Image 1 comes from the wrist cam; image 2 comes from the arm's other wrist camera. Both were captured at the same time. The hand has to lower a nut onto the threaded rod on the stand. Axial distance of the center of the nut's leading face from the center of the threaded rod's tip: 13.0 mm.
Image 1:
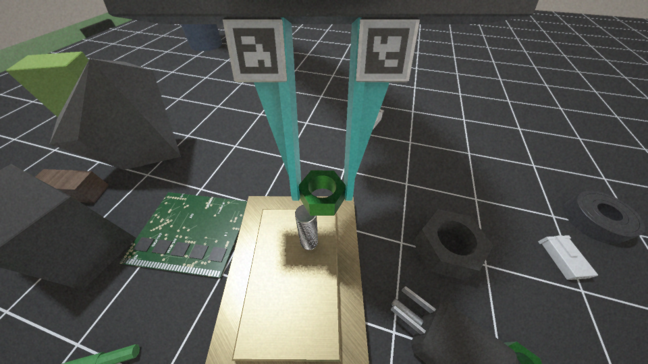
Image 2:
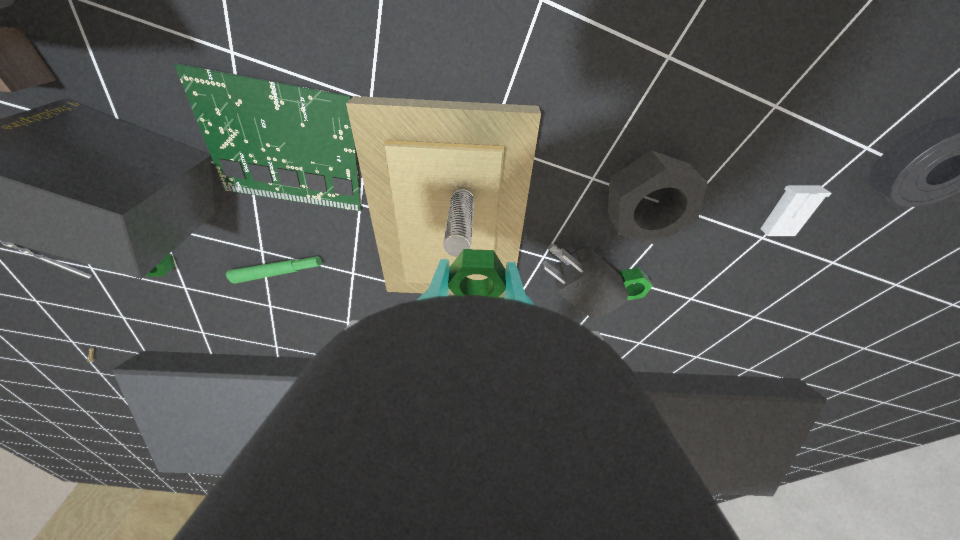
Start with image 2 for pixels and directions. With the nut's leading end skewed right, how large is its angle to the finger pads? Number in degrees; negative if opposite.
0.0
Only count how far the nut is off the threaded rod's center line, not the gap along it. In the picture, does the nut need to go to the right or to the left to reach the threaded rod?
It needs to go to the left.
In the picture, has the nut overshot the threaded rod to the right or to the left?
It has overshot to the right.
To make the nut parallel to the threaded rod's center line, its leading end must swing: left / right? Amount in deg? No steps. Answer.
0.0°
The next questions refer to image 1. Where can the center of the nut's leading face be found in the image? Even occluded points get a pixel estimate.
(322, 198)
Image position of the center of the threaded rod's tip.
(305, 212)
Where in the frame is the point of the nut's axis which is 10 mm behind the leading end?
(322, 186)
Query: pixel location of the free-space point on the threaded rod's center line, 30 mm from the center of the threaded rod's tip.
(300, 177)
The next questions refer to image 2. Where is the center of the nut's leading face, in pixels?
(477, 268)
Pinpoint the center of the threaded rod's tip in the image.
(456, 246)
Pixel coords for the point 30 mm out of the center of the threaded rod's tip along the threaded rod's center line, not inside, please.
(450, 300)
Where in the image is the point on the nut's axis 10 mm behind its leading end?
(476, 286)
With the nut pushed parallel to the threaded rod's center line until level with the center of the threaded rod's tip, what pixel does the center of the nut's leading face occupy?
(478, 247)
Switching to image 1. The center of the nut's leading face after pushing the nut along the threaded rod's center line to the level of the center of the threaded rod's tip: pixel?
(322, 212)
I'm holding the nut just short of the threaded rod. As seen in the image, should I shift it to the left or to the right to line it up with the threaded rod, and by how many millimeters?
To the left, 9.1 mm
